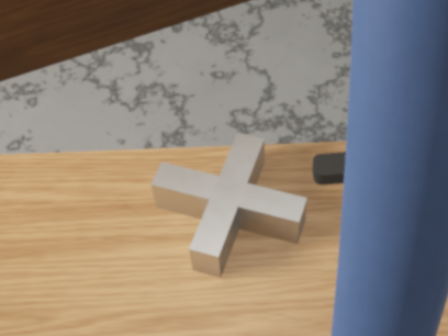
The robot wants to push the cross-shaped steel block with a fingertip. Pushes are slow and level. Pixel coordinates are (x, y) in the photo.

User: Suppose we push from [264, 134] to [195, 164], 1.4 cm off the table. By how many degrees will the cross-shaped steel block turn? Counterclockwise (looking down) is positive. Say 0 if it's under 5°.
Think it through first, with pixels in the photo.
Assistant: In the photo, it goes mostly left.
The center of mass is at [229, 202].
The push's line passes above the center of mass.
Pushing left, above the center of mass, turns it counterclockwise.
Answer: 28
